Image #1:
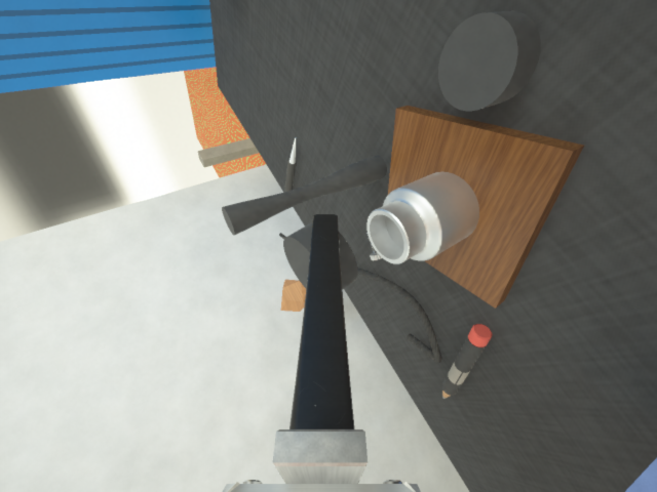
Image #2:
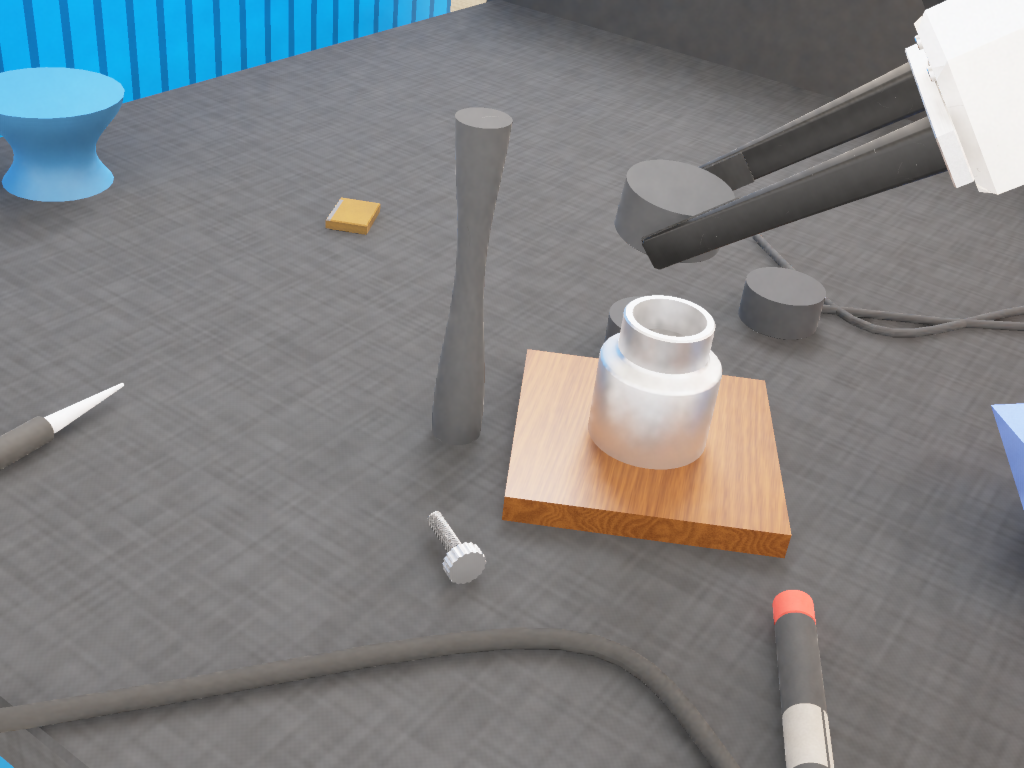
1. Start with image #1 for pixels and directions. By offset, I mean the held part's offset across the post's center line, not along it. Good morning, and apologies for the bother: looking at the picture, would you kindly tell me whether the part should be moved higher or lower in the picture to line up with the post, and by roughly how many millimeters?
Lower, by 6.1 mm
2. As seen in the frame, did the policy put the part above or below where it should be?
Above
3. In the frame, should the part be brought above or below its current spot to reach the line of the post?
Below
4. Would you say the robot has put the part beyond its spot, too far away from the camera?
Yes
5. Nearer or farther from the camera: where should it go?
nearer
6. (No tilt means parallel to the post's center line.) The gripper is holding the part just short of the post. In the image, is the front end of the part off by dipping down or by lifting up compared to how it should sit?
up
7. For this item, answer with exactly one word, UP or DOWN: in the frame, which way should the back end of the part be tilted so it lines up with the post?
UP
